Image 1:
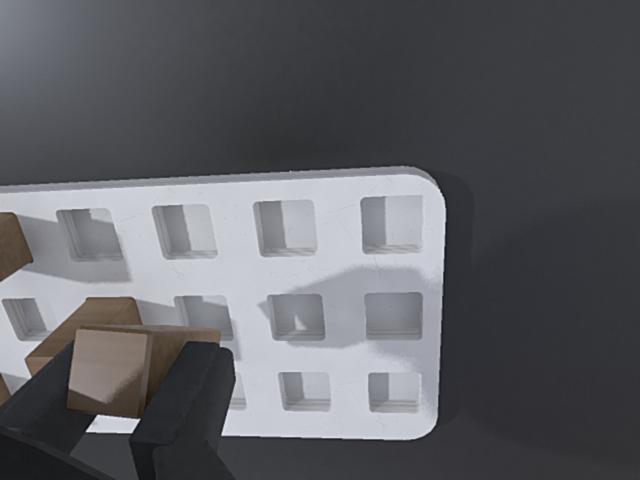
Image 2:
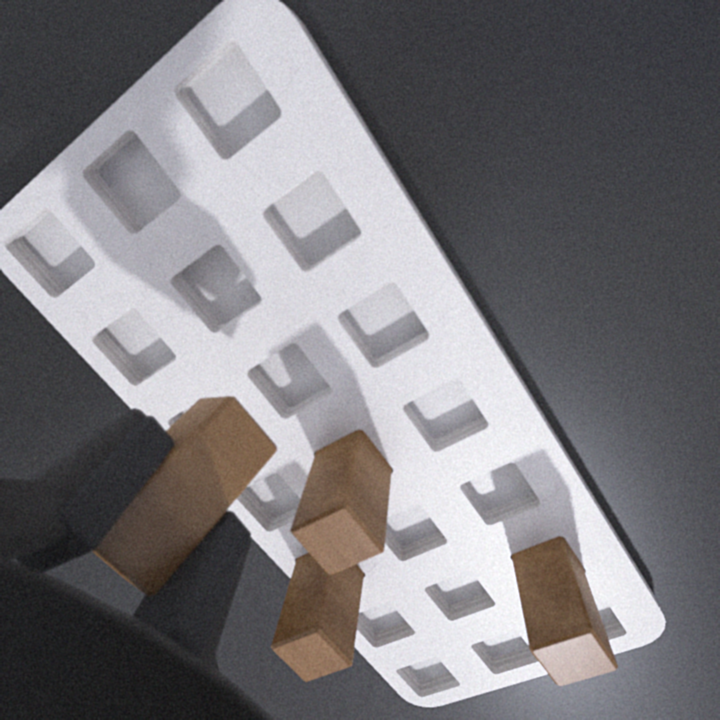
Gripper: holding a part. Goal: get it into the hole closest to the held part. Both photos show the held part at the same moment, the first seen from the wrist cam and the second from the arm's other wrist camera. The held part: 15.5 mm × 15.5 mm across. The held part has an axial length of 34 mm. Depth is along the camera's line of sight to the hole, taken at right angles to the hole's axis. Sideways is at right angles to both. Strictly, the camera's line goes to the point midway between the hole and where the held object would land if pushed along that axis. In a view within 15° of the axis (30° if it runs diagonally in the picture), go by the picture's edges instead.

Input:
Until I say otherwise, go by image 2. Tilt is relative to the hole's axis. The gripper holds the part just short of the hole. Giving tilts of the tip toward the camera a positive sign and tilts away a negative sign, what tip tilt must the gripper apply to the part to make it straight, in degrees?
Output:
-33°
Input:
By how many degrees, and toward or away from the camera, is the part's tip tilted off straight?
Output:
33 degrees, toward the camera.
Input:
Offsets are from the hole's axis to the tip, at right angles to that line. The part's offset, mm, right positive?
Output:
-5 mm
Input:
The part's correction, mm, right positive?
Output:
5 mm
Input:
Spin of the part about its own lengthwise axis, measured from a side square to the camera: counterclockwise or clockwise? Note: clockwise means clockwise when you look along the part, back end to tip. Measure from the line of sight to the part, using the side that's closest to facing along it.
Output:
Clockwise
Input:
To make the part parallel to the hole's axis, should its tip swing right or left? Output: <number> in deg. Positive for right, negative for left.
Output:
-13
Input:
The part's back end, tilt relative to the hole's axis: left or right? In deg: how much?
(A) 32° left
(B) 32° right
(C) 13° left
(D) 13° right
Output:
C
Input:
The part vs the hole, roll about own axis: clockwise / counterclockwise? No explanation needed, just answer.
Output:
Clockwise
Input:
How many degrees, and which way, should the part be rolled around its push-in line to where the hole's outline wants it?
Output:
4° counterclockwise.
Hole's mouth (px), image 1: (204, 318)
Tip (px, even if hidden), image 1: (190, 357)
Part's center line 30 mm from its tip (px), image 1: (120, 369)
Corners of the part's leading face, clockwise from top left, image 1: (167, 327), (219, 331), (213, 389), (161, 383)
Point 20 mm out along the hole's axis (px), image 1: (178, 362)
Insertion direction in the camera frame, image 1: [0.10, -0.42, 0.90]
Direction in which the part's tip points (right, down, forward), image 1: [0.16, 0.17, 0.97]
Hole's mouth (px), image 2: (289, 382)
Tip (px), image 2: (239, 421)
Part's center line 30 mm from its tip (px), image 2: (126, 541)
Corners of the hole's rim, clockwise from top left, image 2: (244, 372), (295, 341), (334, 392), (283, 420)
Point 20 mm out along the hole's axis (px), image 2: (267, 426)
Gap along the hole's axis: 22 mm
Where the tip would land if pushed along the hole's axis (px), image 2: (268, 374)
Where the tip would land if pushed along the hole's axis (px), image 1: (216, 310)
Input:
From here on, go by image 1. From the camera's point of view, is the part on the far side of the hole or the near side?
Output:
The near side
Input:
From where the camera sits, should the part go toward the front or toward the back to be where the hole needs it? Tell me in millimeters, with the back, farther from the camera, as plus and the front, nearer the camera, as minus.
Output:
+5 mm
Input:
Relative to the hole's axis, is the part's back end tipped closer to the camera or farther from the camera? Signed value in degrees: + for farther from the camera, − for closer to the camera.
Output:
-29
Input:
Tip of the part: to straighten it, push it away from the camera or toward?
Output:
Toward
